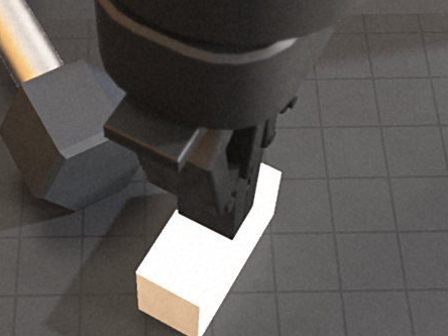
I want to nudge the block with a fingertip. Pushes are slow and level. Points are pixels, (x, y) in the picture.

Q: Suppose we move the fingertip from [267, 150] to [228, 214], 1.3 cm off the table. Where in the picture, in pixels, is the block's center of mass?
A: [209, 241]

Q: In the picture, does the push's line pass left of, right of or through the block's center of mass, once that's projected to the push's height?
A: Through it

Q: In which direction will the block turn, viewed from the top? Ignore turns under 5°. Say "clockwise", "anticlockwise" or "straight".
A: straight
